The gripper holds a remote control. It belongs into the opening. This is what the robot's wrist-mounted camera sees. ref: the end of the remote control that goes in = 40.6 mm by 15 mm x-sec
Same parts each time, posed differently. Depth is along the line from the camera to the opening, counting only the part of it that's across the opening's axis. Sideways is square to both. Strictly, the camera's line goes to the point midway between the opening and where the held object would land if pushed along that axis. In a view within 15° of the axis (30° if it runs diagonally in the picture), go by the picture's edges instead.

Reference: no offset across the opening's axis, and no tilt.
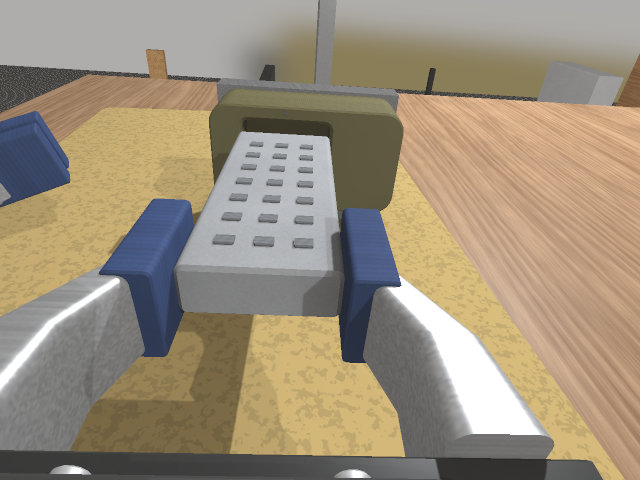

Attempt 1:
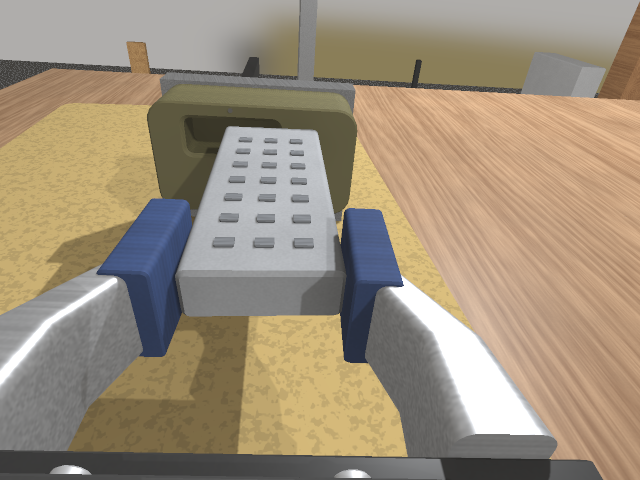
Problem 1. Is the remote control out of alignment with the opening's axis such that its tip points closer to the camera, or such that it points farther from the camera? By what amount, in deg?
0°
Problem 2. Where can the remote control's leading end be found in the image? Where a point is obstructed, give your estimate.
(272,143)
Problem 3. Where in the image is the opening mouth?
(231,138)
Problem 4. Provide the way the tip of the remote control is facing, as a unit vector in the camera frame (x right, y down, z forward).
[-0.08, -0.58, 0.81]

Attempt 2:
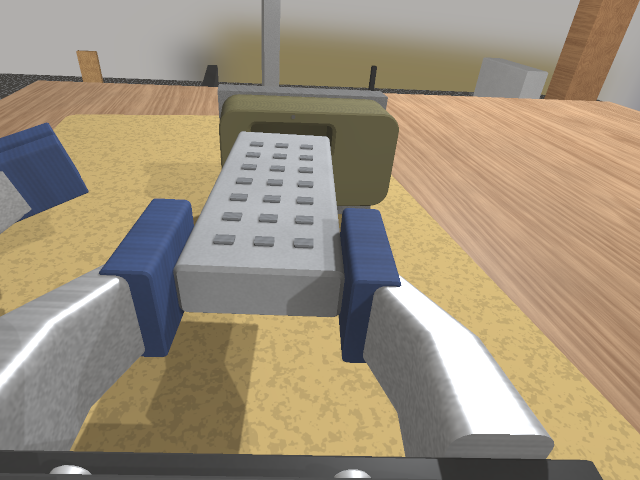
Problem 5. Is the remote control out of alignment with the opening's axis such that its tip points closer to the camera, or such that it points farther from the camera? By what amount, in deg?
farther, 2°
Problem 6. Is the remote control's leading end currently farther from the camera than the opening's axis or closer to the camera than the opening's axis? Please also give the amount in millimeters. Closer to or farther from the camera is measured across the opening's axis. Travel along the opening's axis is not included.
closer, 6 mm
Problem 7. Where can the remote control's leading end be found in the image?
(284,149)
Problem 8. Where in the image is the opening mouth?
(292,141)
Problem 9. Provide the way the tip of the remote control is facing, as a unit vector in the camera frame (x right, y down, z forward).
[-0.02, -0.55, 0.84]

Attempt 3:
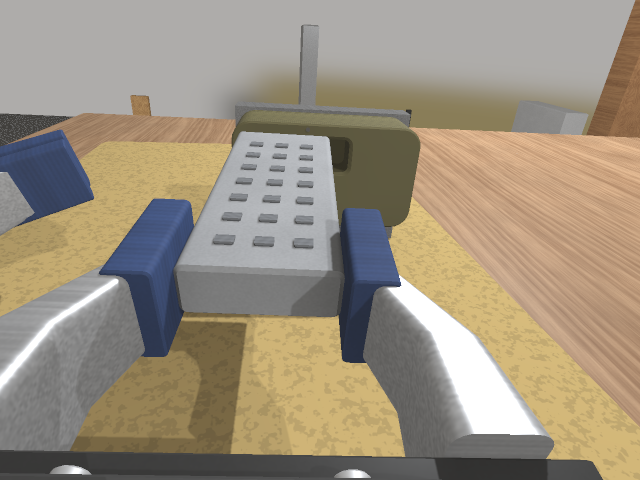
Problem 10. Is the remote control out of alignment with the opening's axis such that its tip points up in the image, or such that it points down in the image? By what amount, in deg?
up, 6°
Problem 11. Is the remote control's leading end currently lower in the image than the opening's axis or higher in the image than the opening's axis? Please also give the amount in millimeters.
higher, 7 mm
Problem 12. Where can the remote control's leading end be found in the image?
(284,149)
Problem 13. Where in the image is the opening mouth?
(306,155)
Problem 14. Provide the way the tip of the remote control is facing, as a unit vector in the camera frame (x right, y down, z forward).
[-0.02, -0.55, 0.84]

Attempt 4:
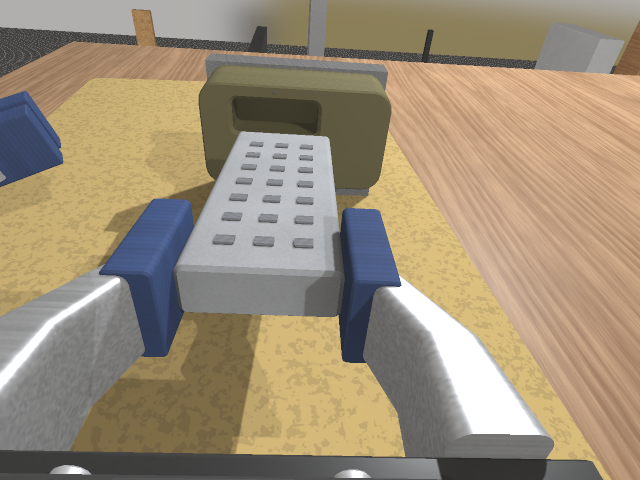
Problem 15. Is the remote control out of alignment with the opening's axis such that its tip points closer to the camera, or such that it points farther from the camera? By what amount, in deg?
farther, 4°
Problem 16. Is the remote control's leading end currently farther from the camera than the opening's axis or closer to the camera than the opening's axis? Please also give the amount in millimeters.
farther, 5 mm
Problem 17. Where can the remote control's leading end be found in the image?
(284,149)
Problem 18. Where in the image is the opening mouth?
(275,118)
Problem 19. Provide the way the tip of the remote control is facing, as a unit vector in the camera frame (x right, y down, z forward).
[-0.02, -0.55, 0.84]

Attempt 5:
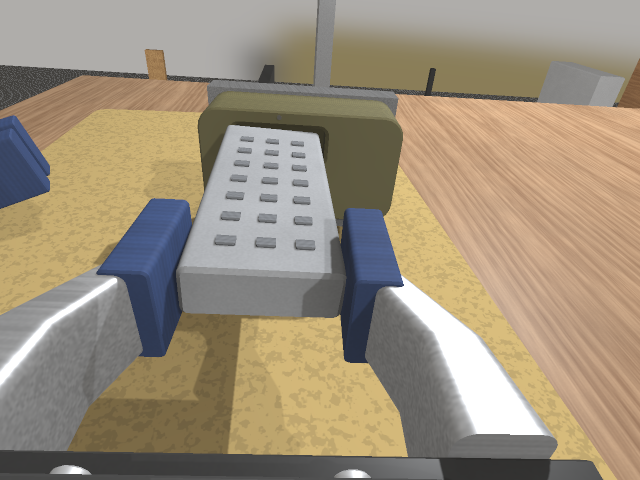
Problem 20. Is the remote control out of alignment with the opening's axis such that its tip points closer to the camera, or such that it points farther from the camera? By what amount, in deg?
closer, 1°
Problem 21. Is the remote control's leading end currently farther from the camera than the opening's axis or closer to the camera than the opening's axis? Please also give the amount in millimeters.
closer, 1 mm
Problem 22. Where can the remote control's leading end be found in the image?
(272,144)
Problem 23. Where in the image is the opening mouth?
(279,145)
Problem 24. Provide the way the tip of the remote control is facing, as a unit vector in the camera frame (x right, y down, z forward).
[-0.08, -0.57, 0.82]

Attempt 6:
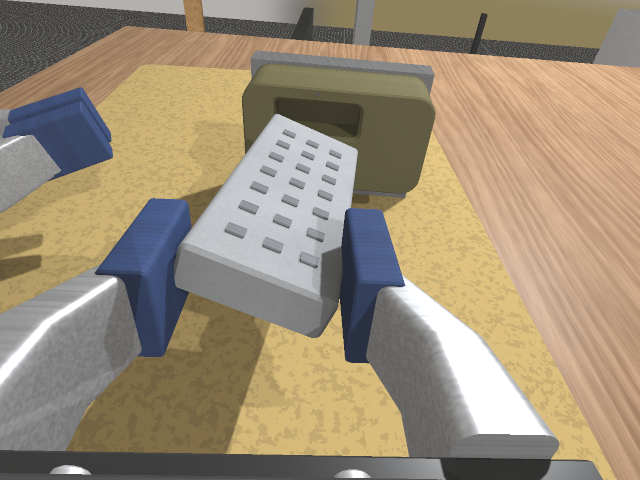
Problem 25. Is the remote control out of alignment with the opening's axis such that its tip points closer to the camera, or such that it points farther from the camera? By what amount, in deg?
farther, 4°
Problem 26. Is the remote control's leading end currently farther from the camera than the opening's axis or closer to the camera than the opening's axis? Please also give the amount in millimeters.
farther, 3 mm
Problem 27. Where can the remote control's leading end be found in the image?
(311,145)
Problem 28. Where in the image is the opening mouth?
(316,120)
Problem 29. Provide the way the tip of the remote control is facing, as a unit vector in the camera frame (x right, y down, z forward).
[0.12, -0.57, 0.81]

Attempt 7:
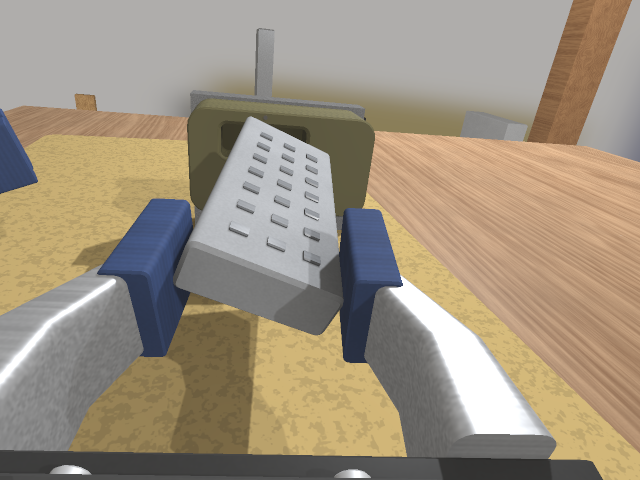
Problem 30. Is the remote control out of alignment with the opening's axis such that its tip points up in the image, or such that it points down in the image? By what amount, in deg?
up, 6°
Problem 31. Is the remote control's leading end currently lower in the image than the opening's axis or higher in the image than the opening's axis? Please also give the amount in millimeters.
higher, 1 mm
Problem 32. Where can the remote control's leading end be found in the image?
(284,149)
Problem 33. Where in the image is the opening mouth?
(264,143)
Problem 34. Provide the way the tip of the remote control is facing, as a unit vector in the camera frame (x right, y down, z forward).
[-0.02, -0.55, 0.84]
